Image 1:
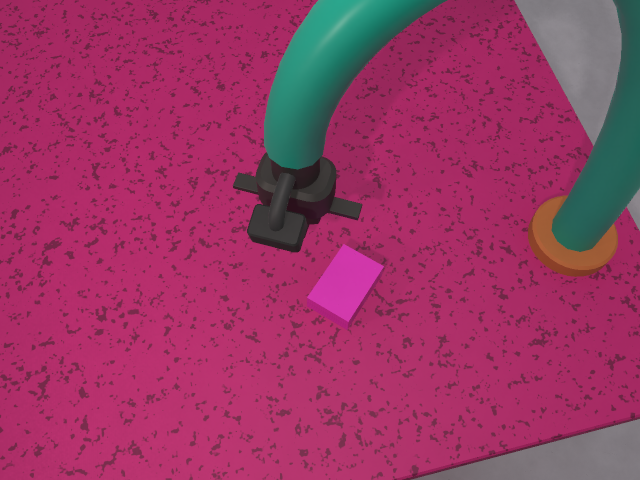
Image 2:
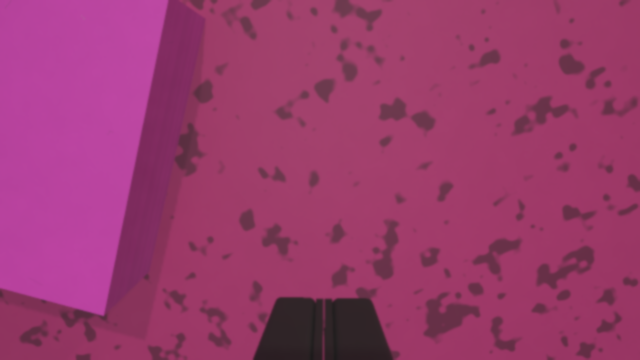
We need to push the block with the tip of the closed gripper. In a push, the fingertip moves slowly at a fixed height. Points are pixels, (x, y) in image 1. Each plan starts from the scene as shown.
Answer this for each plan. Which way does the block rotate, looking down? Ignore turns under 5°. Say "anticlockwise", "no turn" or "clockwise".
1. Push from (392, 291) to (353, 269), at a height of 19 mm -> anticlockwise
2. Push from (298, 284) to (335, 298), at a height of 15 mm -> anticlockwise
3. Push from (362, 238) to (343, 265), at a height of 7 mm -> anticlockwise
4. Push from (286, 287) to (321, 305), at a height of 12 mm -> anticlockwise
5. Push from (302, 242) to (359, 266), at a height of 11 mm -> clockwise
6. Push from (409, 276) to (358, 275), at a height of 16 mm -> anticlockwise
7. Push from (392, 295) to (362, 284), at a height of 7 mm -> anticlockwise
